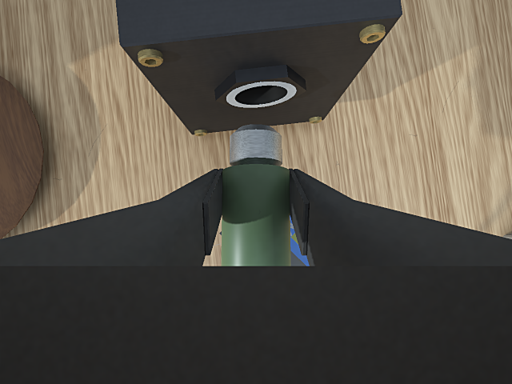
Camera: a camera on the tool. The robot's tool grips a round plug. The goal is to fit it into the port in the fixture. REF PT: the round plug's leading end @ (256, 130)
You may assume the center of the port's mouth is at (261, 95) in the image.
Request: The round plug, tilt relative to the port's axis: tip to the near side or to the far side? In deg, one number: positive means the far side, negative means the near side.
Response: 5
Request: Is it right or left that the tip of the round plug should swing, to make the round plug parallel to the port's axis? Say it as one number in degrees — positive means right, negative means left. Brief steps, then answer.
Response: Tip at (256, 130)
30 mm back along its center line: (256, 220)
If it were straight, that would be at (266, 220)
The difference has a component of 10.1 px left
At about 3.08 px/mm, that's 10.1 / 3.08 = 3.3 mm
Its rear end leans asin(3.3 / 30) = 6° that way, so its tip points right
Answer: -6
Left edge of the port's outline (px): (234, 99)
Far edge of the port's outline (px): (261, 104)
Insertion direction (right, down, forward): [-0.11, -0.99, 0.06]
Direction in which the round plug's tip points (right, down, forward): [0.00, -0.99, 0.15]
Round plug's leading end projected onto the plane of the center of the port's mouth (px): (252, 96)
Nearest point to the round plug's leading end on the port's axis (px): (265, 129)
